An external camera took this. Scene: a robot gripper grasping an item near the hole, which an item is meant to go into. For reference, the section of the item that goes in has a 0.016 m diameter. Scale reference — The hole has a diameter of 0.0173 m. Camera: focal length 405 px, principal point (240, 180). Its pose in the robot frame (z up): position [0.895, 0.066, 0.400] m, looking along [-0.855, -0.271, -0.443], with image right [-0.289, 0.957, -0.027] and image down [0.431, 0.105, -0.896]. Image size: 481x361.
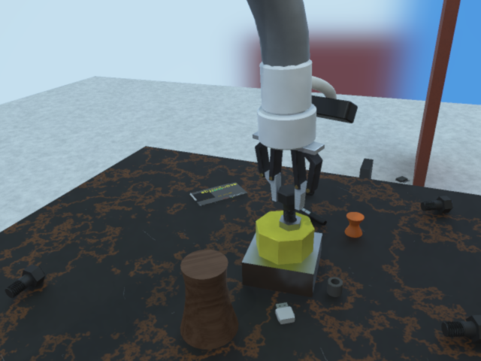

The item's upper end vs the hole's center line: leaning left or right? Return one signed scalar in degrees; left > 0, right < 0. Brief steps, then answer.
Tip at (289, 219)
30 mm back along its center line: (289, 199)
If it were straight, that would be at (290, 198)
The difference has a component of 1.1 px left
At about 0.8 px/mm, that's 1.1 / 0.8 = 1.4 mm
Its upper end leans asin(1.4 / 30) = 3° that way, so its tip points right
So: 3

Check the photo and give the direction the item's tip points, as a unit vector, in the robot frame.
[-0.07, 0.03, -1.00]

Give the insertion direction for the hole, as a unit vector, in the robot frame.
[0.00, 0.00, -1.00]

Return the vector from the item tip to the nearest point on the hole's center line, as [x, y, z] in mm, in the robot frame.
[-1.4, 0.6, 0.0]

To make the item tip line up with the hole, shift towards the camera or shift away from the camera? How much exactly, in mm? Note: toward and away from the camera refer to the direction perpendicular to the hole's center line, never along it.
Unclear from this view: probably between 8.0 mm towards and 3.0 mm away. I'd look again from closer, or from another side.

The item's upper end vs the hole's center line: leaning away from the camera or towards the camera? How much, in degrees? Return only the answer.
Towards, 3°

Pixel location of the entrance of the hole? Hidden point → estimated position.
(290, 219)

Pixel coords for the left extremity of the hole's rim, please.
(283, 219)

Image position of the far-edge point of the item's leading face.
(289, 216)

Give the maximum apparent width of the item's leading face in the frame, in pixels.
11 px

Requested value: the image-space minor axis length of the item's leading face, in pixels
6 px

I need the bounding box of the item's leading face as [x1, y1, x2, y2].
[284, 216, 295, 222]

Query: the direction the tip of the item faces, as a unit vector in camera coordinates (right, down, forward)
[0.08, 0.87, 0.49]

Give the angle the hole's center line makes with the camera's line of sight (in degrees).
58°

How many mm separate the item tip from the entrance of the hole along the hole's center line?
0.7 mm

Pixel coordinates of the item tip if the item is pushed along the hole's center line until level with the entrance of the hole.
(289, 219)

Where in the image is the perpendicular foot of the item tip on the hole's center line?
(290, 218)
